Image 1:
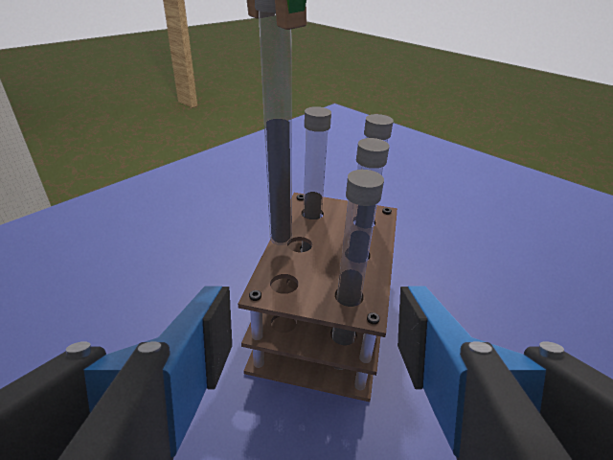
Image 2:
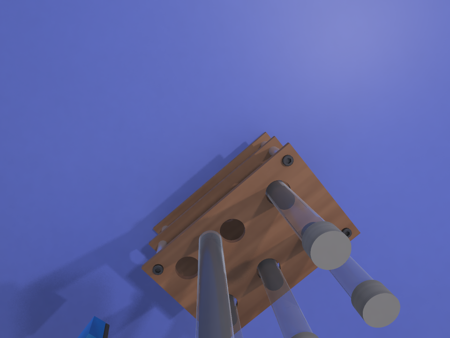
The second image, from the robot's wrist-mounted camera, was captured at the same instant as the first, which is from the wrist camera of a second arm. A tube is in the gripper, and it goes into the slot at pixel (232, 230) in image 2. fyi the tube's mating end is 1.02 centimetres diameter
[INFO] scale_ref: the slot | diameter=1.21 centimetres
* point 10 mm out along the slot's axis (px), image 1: (300, 227)
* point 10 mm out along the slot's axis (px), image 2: (235, 240)
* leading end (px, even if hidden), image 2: (210, 239)
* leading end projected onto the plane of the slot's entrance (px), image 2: (209, 232)
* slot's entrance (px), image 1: (299, 244)
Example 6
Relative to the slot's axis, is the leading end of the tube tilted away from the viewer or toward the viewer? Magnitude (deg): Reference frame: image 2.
0°
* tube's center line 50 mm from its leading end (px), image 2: (214, 322)
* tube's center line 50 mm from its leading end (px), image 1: (278, 136)
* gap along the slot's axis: 8.1 mm
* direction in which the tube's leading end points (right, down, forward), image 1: [-0.03, 0.78, 0.62]
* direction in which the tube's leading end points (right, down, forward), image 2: [-0.07, -0.24, 0.97]
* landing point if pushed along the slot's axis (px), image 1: (281, 252)
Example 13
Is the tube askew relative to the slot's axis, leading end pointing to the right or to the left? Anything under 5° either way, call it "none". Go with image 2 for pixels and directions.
none
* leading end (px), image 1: (281, 238)
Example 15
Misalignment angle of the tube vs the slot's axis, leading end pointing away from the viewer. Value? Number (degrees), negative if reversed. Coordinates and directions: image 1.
+2
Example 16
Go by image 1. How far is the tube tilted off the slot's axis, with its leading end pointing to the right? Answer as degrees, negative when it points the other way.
+1
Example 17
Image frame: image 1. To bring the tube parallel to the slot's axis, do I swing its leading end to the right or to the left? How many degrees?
left, 1°
